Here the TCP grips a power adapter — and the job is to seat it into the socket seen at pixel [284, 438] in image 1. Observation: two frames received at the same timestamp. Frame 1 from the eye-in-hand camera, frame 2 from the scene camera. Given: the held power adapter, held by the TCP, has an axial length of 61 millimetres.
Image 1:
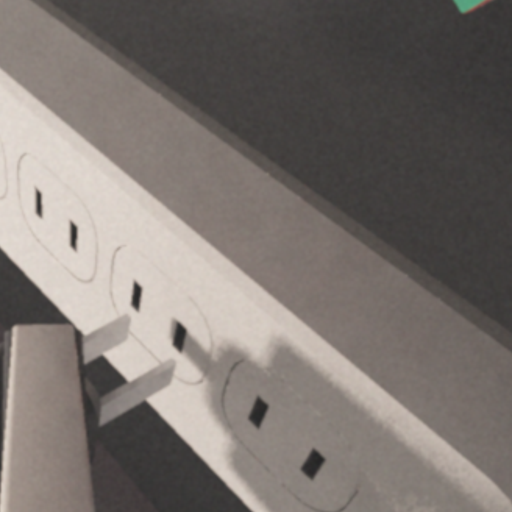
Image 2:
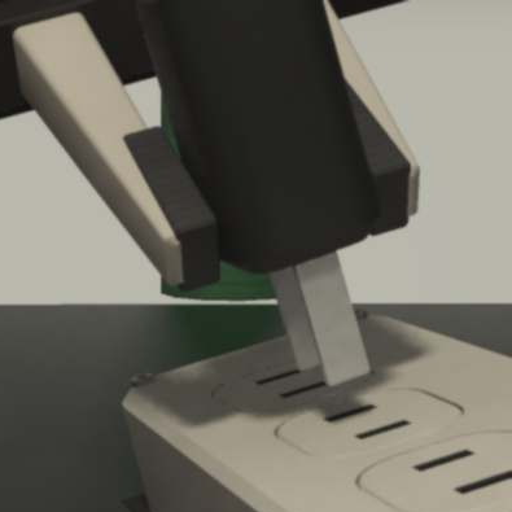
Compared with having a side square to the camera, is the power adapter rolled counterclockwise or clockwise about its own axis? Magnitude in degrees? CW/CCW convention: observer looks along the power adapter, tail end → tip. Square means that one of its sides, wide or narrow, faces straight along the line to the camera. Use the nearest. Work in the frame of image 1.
29.2° counterclockwise
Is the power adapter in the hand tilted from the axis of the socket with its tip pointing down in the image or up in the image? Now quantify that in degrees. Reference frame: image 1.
1.3° down
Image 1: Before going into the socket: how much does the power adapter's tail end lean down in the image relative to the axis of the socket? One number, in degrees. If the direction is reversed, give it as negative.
-1.3
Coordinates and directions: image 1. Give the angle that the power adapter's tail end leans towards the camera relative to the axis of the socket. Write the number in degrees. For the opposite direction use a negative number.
2.3
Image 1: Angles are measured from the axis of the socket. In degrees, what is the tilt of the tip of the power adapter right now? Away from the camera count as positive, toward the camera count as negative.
+2.3°
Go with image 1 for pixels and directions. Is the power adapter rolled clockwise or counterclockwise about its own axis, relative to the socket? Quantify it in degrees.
0.0°
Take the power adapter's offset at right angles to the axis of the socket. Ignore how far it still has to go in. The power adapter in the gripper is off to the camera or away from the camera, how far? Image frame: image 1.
Away from the camera, 9.2 mm.
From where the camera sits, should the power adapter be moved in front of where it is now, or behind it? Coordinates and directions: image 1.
in front
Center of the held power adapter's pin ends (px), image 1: (150, 347)
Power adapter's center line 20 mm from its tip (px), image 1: (61, 397)
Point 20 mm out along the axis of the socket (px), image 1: (196, 499)
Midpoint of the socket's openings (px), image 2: (290, 383)
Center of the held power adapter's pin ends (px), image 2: (333, 372)
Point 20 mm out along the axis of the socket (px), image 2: (261, 263)
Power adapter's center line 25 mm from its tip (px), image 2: (286, 206)
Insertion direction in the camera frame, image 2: [0.25, 0.95, 0.17]
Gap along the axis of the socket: 6.8 mm
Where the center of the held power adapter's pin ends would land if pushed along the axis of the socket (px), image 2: (343, 416)
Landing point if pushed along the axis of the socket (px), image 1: (178, 331)
